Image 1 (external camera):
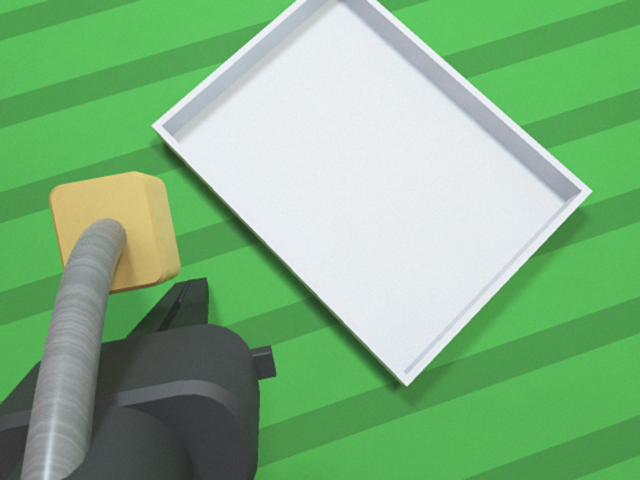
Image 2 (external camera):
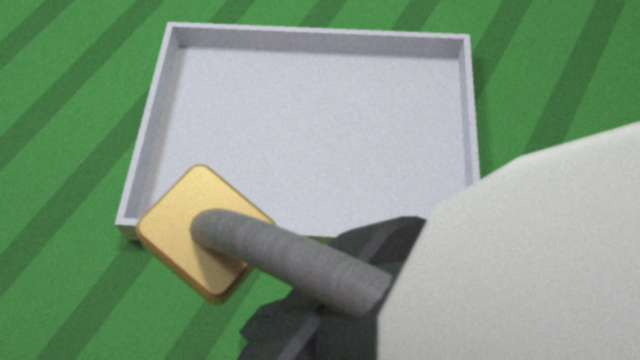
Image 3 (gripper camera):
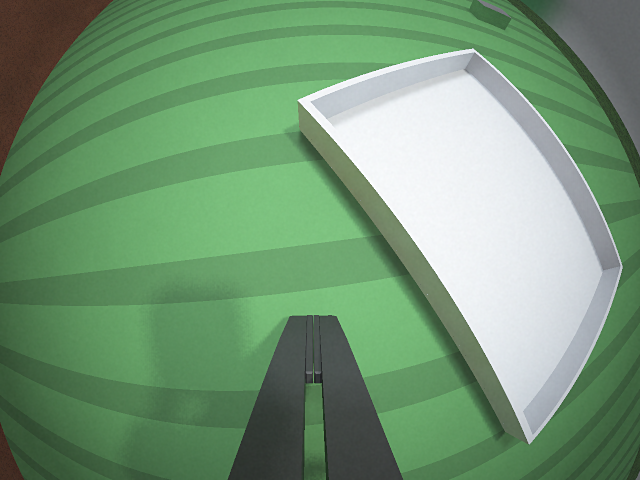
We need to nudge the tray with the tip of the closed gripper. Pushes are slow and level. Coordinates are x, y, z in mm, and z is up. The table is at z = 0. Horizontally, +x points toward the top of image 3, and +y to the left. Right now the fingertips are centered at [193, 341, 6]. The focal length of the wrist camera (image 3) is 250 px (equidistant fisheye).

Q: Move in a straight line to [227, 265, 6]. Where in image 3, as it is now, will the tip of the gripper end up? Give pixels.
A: [476, 236]

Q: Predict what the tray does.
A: It slides along with almost no turn.
